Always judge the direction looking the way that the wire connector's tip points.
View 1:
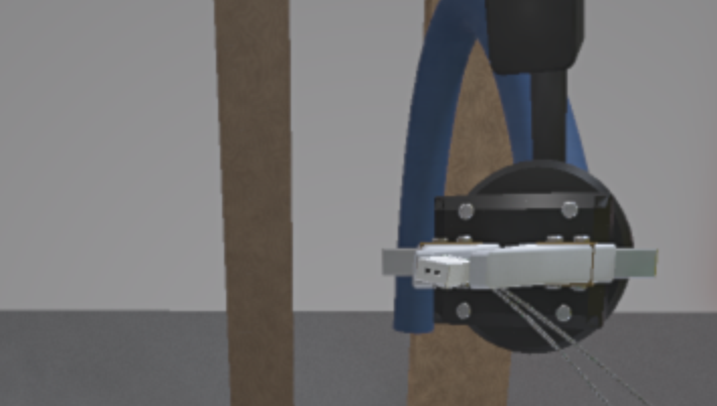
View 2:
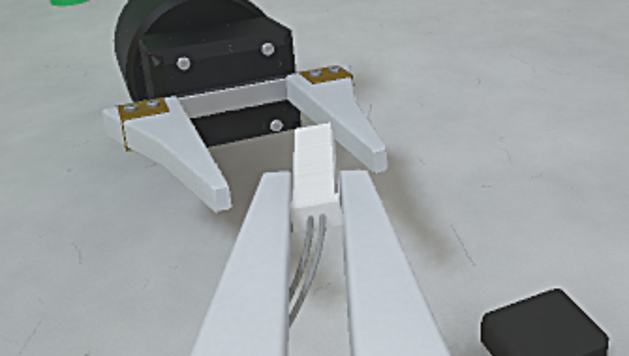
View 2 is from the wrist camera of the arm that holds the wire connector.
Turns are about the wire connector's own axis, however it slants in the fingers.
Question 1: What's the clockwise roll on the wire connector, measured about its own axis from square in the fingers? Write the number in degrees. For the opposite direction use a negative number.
-10
